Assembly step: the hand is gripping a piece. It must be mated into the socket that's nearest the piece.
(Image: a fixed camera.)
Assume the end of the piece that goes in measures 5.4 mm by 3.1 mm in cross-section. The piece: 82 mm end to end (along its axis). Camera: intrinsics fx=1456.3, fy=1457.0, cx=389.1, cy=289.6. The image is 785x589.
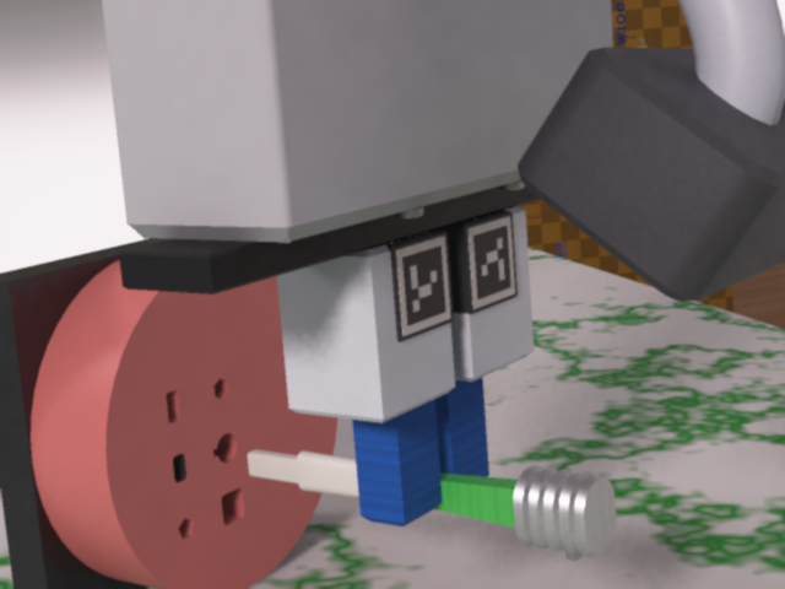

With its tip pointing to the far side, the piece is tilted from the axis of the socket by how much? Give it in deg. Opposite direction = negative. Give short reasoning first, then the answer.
If it were straight, the piece would be seen about 50° from end-on
It's seen about 48° from end-on
Its rear end leans 50 - 48 = 2° to the near side, so its tip points to the far side
Final answer: 2
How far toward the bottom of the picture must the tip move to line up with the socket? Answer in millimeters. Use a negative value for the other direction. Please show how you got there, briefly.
Tip at (253, 462), socket at (179, 468)
Gap along the axis ≈ 18.7 mm
Pushed straight in, it lands at (187, 453)
Its miss has a component of 16.0 px toward the top of the picture
Scale that way ≈ 4.67 px/mm
Offset = 16.0 / 4.67 = 3.4 mm
Final answer: 3.4
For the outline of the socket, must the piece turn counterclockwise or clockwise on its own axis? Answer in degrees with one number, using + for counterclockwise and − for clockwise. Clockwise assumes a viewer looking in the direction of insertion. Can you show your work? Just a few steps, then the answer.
Across its tip, its midline runs from (251, 450) to (254, 475)
Matched to the socket, that would run from (251, 450) to (254, 475)
So it's rolled about 0°
Final answer: 0
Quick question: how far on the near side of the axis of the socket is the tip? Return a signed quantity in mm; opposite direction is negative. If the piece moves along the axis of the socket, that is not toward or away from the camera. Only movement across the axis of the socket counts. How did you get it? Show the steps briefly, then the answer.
Tip at (253, 462), socket at (179, 468)
Gap along the axis ≈ 18.7 mm
Pushed straight in, it lands at (187, 453)
Its miss has a component of 5.0 px to the far side
Scale that way ≈ 3.16 px/mm
Offset = 5.0 / 3.16 = 1.6 mm
Final answer: -1.6
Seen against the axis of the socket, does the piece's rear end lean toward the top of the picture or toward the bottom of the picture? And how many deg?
0 degrees
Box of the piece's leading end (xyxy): [246, 448, 259, 477]
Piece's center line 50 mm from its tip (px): (448, 492)
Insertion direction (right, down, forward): [-0.81, -0.04, 0.58]
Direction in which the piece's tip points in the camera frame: [-0.79, -0.04, 0.61]
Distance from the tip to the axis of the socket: 3.8 mm
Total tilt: 2 degrees
